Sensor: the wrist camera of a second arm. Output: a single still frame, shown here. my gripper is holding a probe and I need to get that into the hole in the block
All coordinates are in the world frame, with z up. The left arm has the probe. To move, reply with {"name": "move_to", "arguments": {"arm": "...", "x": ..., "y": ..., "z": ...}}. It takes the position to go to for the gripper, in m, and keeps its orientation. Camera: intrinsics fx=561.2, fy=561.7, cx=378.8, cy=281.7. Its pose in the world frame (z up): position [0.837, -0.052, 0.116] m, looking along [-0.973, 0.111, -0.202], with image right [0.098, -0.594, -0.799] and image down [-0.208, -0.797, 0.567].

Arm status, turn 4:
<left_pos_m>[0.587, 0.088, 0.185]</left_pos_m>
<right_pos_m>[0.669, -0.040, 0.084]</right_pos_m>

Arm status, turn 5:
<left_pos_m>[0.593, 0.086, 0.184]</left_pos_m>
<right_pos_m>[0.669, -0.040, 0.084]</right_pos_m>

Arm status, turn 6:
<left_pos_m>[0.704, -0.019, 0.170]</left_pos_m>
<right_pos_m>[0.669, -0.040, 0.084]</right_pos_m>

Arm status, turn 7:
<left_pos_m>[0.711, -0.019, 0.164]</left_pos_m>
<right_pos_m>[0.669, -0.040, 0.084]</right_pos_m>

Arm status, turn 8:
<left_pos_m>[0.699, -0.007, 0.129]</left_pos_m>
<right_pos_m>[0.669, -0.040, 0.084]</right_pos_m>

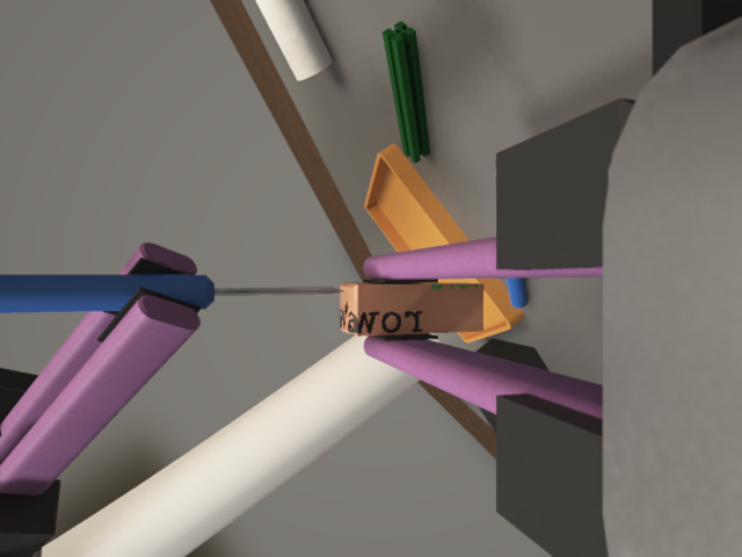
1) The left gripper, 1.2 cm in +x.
{"name": "move_to", "arguments": {"arm": "left", "x": 0.711, "y": -0.007, "z": 0.129}}
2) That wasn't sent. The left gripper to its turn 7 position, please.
{"name": "move_to", "arguments": {"arm": "left", "x": 0.711, "y": -0.019, "z": 0.164}}
